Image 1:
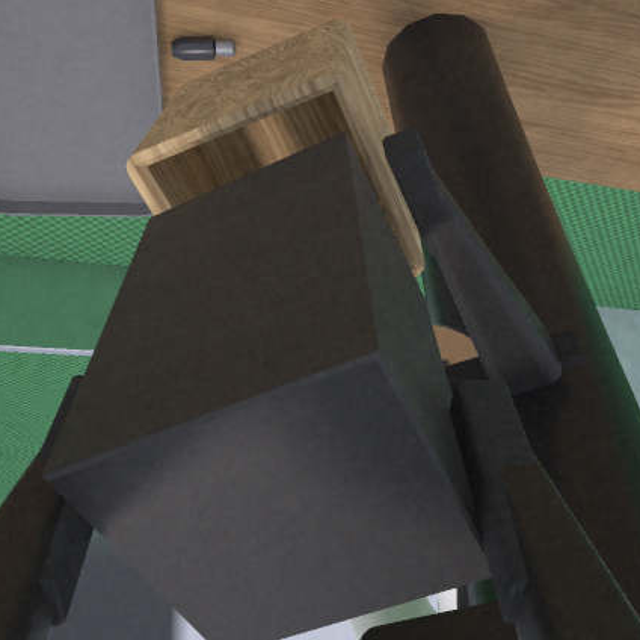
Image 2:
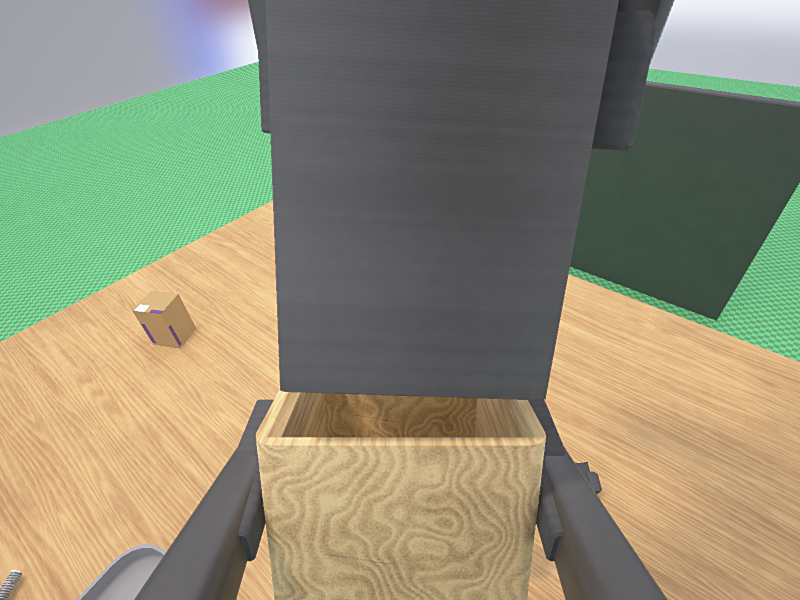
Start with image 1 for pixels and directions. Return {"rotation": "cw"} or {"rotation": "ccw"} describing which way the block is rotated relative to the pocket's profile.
{"rotation": "ccw"}

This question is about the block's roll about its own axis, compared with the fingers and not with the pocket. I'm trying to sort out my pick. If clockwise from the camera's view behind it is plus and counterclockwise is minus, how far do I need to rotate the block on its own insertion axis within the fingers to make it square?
27°

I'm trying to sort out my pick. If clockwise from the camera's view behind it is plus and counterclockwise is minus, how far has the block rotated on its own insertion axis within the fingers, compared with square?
-27°

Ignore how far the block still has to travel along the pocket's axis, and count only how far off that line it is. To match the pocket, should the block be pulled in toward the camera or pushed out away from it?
Pulled in

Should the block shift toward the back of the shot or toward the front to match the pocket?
Toward the front

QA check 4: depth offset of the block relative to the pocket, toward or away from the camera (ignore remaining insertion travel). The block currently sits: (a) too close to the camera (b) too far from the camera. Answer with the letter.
b

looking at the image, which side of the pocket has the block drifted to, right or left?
right

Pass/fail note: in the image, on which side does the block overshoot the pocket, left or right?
Right

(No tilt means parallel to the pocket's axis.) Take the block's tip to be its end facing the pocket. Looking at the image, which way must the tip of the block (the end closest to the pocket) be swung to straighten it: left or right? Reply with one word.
right
